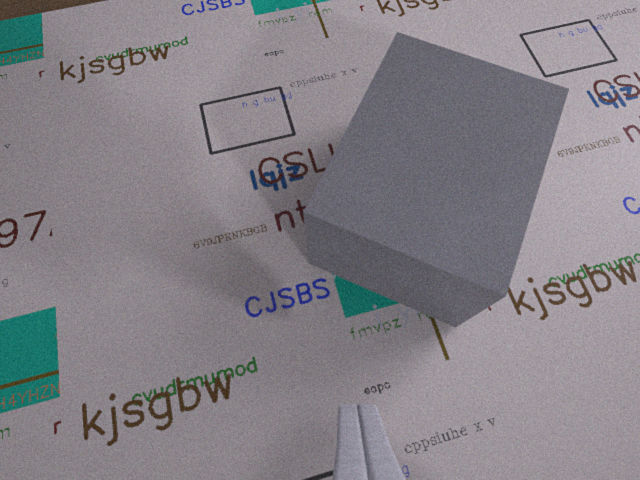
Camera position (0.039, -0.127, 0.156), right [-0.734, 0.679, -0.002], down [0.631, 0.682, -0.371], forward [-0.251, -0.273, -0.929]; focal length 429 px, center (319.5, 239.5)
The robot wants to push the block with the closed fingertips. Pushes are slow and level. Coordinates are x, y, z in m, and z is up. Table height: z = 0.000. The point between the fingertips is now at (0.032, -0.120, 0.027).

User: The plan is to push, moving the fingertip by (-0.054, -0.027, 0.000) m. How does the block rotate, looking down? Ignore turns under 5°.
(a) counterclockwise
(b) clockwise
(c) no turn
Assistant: c

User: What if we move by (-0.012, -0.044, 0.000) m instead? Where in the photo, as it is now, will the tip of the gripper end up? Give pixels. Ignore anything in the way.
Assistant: (286, 274)

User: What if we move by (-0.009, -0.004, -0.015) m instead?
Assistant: (365, 383)
